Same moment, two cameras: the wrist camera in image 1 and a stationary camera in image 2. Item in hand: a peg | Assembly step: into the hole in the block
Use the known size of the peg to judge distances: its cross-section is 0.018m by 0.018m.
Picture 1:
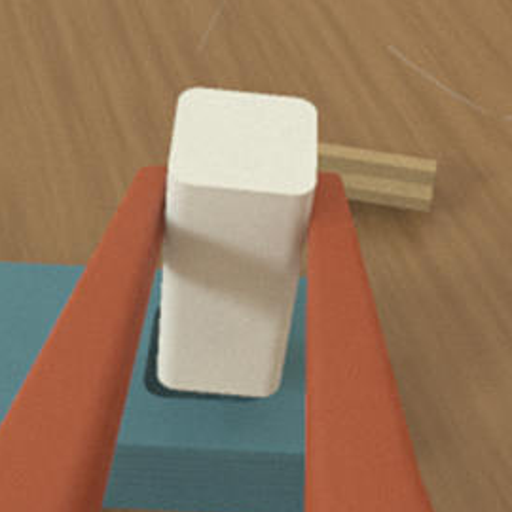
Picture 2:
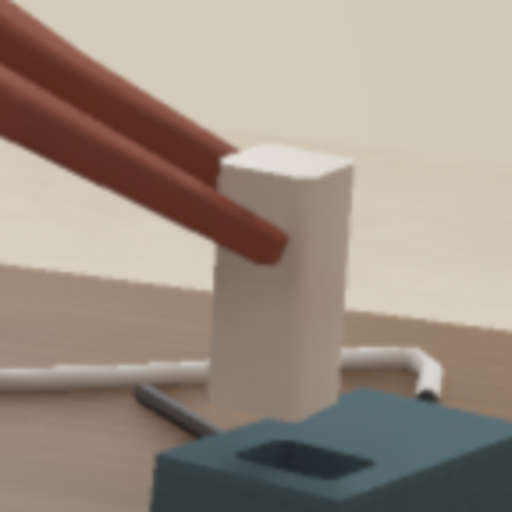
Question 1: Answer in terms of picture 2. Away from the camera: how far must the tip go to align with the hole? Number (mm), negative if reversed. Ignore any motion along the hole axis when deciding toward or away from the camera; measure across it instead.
-0.4
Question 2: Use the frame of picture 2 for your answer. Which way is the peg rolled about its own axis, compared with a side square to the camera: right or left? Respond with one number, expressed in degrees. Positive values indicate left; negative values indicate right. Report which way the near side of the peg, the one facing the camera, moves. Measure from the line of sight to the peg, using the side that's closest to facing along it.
+27
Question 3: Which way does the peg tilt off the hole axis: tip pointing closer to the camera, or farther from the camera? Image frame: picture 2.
farther
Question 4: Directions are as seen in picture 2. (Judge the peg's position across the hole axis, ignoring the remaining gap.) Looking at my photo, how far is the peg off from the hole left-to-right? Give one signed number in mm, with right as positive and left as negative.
-6.6 mm
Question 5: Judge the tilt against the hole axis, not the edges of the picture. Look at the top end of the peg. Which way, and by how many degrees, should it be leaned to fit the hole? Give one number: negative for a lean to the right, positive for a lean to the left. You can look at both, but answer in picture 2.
-2°
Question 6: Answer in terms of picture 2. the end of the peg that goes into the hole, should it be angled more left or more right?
left
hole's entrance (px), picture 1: (209, 349)
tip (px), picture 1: (221, 343)
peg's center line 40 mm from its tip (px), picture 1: (244, 149)
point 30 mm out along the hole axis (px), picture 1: (204, 219)
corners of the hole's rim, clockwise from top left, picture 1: (156, 299), (274, 305), (267, 403), (140, 396)
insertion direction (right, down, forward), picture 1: [-0.02, 0.71, 0.70]
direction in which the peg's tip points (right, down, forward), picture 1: [-0.11, 0.71, 0.70]
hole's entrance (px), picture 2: (305, 459)
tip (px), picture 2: (272, 400)
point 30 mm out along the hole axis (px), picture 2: (324, 286)
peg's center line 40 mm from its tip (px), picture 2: (287, 171)
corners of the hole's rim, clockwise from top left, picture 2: (226, 456), (282, 437), (383, 462), (329, 482)
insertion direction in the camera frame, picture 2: [-0.08, 0.98, 0.18]
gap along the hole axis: 9.4 mm
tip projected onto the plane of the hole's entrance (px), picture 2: (266, 454)
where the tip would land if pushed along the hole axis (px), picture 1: (222, 380)
